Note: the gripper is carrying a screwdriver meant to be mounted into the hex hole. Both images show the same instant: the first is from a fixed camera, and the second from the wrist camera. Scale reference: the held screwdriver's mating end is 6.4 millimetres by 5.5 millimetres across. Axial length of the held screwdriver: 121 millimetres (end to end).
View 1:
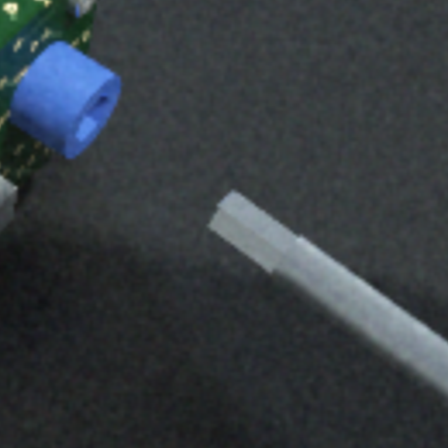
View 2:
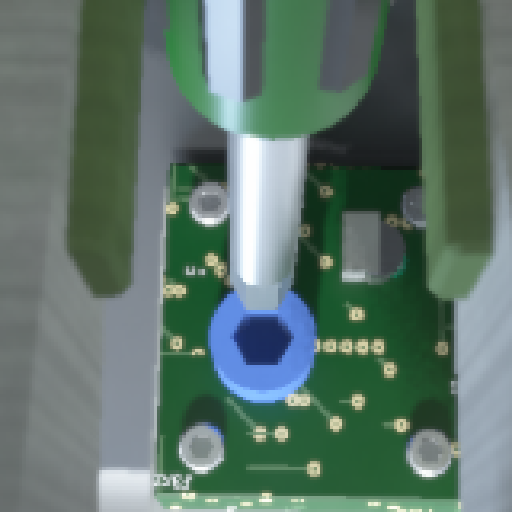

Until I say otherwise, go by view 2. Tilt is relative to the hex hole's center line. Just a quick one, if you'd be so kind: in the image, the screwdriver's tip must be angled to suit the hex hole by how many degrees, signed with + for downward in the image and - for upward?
-5°

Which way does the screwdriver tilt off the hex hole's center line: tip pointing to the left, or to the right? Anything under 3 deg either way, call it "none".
none

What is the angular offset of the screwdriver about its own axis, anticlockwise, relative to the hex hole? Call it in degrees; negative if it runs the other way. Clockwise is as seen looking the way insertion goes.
1

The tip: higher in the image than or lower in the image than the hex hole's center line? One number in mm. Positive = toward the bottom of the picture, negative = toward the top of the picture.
-1.8

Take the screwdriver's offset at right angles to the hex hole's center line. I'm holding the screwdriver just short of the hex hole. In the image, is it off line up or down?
up

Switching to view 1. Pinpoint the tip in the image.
(220, 208)

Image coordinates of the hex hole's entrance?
(92, 117)

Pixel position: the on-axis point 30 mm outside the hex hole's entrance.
(294, 245)

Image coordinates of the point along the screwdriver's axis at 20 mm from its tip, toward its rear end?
(354, 306)

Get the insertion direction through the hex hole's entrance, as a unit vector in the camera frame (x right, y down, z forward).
[-0.76, -0.51, 0.41]

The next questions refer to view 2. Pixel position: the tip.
(261, 284)

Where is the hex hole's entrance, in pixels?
(262, 336)

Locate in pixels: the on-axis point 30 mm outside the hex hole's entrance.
(259, 279)

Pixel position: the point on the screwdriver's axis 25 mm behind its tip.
(265, 199)

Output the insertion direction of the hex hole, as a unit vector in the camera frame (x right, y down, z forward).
[0.02, 0.41, 0.91]

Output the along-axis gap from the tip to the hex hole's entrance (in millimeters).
19.6

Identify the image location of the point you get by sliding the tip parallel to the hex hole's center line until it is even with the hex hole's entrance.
(263, 321)

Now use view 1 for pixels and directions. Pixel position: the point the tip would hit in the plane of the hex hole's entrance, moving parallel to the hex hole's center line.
(91, 126)

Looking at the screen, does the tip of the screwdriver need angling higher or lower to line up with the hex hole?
Lower
